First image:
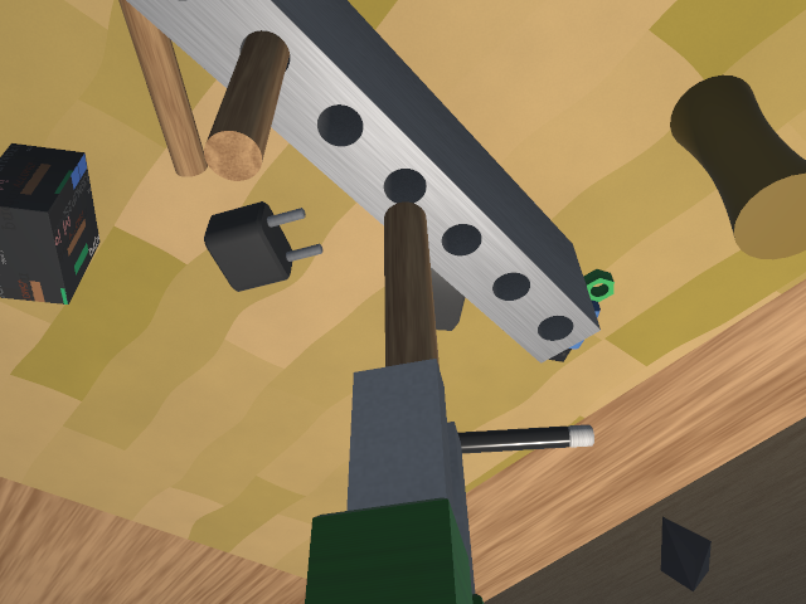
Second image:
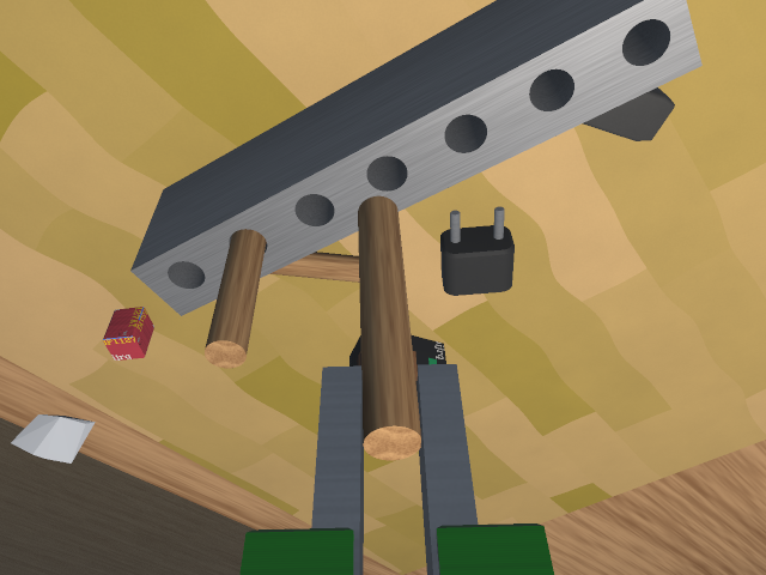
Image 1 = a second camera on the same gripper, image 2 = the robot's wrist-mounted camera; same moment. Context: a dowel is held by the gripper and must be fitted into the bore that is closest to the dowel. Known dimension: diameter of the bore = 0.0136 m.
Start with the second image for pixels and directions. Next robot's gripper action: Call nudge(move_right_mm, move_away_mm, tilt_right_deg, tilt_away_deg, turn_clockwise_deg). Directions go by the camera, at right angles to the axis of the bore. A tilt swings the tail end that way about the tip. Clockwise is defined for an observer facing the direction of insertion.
nudge(3.4, 0.4, -1, 0, 0)
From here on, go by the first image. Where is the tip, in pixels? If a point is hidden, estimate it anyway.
[405, 219]
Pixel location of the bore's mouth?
[405, 187]
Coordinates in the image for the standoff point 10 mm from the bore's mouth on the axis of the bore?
[405, 205]
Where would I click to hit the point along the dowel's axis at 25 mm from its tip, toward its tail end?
[407, 277]
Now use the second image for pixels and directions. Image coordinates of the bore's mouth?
[387, 174]
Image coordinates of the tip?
[378, 212]
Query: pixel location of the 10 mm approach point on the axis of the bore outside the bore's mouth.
[388, 191]
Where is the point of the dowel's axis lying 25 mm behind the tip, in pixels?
[381, 265]
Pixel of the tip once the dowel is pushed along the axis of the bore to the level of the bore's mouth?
[376, 173]
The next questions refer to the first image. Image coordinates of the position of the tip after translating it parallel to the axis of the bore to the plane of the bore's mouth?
[403, 177]
